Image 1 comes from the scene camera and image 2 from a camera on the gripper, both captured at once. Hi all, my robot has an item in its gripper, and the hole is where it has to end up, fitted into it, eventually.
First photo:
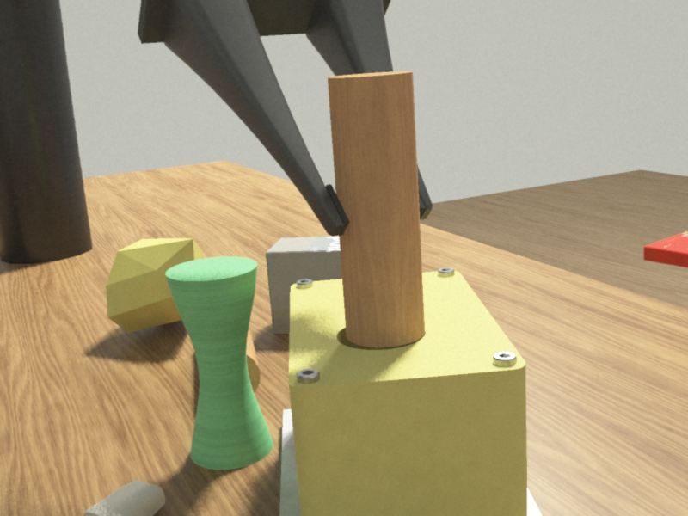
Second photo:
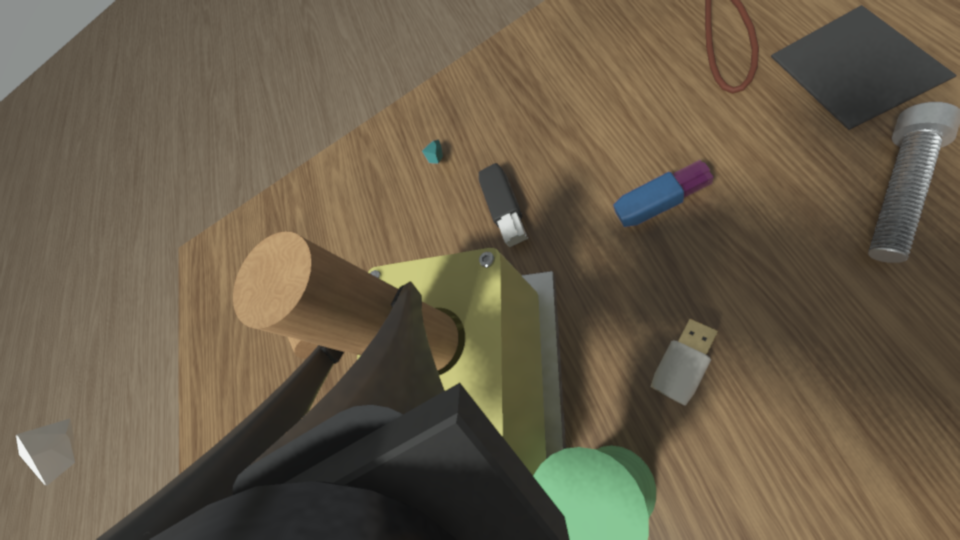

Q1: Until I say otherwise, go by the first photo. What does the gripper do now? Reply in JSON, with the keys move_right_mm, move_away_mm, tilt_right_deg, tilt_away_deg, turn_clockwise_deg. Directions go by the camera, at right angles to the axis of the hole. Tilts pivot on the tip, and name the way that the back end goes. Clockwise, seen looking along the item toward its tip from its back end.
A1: {"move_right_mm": -1.5, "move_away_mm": 0.1, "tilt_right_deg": 0, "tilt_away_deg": 0, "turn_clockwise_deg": 0}
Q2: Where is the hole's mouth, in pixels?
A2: (380, 333)
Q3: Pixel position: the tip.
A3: (385, 333)
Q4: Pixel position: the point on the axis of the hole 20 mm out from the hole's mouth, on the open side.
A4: (377, 272)
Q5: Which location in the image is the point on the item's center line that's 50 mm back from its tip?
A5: (376, 175)
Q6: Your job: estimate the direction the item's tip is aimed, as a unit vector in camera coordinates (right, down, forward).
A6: [0.07, 0.97, 0.25]
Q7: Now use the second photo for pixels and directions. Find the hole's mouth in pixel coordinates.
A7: (433, 341)
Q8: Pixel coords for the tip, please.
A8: (430, 340)
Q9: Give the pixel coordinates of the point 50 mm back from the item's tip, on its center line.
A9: (349, 309)
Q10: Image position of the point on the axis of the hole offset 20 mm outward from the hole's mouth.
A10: (407, 330)
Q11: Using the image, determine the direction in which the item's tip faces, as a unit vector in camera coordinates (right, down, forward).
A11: [0.39, 0.33, 0.86]
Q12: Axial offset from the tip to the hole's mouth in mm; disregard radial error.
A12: 0.2 mm
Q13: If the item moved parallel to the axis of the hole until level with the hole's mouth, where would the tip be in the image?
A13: (430, 341)
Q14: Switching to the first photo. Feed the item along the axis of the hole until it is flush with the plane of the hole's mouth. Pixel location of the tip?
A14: (385, 333)
